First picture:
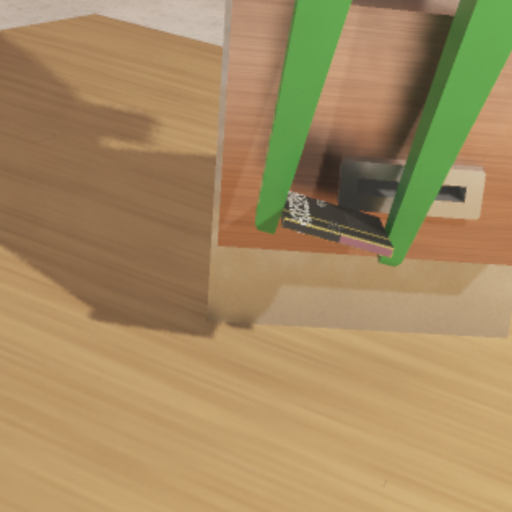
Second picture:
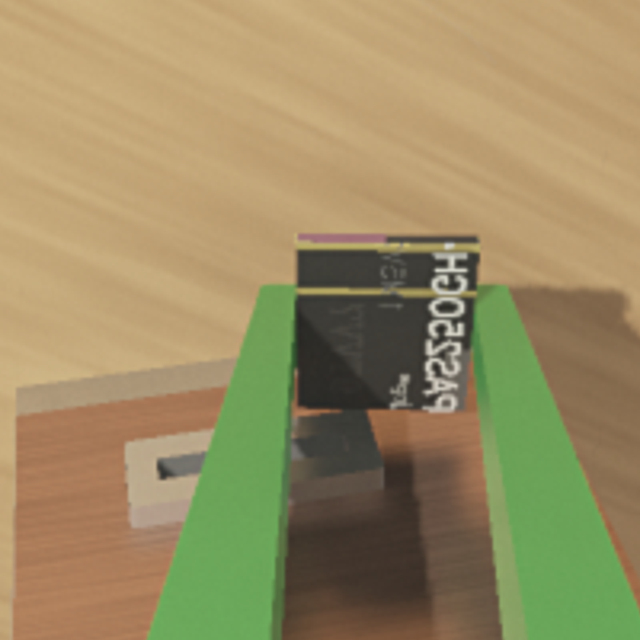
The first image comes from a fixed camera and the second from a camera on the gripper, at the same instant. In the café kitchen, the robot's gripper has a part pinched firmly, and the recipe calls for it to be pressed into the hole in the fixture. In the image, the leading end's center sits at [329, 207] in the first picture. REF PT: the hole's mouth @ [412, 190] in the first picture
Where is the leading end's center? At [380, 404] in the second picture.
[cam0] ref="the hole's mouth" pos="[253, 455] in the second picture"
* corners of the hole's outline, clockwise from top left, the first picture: [358, 178], [466, 186], [464, 202], [356, 194]
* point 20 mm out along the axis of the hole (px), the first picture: [420, 222]
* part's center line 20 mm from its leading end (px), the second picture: [385, 304]
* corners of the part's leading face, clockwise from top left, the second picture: [296, 397], [463, 400], [464, 412], [296, 409]
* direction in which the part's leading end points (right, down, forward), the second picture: [-0.02, 0.85, 0.53]
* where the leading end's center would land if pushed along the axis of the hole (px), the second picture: [380, 407]
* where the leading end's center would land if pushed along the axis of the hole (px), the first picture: [329, 206]
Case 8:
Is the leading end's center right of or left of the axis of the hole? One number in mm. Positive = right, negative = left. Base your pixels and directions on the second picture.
17.8
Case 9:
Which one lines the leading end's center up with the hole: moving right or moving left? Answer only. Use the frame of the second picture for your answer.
left
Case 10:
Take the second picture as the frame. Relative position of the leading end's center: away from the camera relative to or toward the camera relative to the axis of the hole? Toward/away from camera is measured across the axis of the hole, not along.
away
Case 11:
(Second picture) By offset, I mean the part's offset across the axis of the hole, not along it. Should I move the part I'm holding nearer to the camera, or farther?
I should move it nearer.
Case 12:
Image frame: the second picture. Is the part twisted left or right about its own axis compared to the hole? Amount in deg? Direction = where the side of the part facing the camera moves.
12 deg left
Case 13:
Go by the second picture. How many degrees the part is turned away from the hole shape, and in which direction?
12° clockwise
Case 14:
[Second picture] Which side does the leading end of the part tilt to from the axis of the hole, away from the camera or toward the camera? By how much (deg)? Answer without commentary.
9 deg away
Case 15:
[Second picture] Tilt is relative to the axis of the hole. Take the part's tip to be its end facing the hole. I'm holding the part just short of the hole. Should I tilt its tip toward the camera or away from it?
Toward the camera.
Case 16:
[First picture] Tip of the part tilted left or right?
Left
